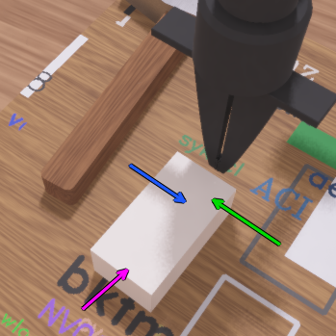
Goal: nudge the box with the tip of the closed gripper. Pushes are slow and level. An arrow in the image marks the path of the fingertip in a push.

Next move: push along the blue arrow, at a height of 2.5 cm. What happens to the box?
It slides, and turns clockwise by about 30° (seen from above).
